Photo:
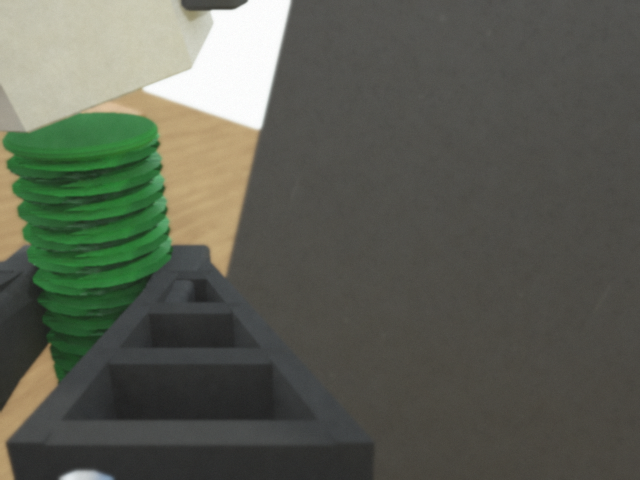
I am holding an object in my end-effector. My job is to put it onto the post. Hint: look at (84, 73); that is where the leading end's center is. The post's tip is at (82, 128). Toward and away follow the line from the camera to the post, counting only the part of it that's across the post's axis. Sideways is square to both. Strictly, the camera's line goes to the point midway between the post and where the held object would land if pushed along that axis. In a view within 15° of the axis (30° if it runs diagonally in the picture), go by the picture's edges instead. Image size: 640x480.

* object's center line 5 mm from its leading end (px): (66, 34)
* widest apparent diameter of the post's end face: 147 px
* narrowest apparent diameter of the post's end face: 34 px
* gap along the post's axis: 7.0 mm
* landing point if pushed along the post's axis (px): (93, 128)

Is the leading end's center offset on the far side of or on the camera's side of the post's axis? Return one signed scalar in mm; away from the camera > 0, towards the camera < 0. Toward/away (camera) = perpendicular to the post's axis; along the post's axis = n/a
-0.6

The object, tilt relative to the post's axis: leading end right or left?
right

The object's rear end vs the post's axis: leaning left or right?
left

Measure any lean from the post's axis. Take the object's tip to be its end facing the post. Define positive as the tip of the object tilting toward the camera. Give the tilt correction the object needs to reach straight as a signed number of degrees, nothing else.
3.5

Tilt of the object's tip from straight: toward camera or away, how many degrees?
Away, 3.5°
